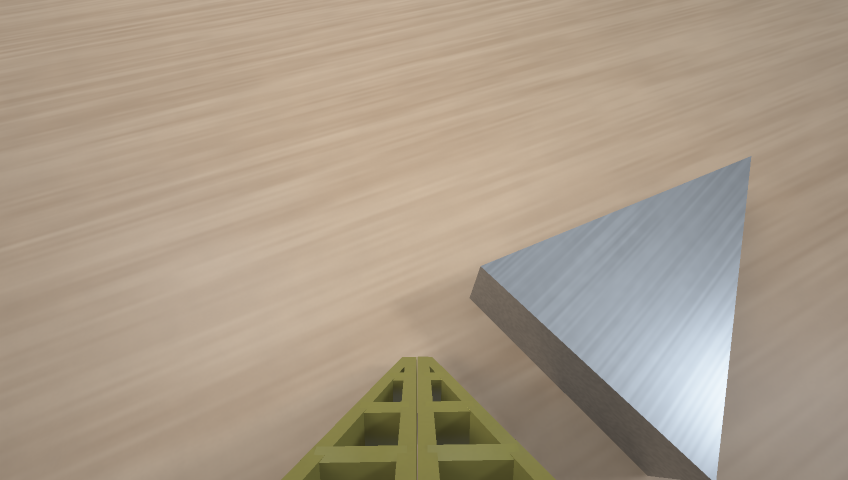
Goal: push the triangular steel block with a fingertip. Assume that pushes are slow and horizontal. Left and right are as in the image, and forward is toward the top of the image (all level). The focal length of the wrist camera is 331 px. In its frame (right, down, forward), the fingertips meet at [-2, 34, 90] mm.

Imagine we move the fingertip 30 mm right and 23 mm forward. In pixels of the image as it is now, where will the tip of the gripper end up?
[513, 286]

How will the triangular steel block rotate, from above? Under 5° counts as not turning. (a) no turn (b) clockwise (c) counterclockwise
b

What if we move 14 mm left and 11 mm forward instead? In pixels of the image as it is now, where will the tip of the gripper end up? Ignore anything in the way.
[369, 323]
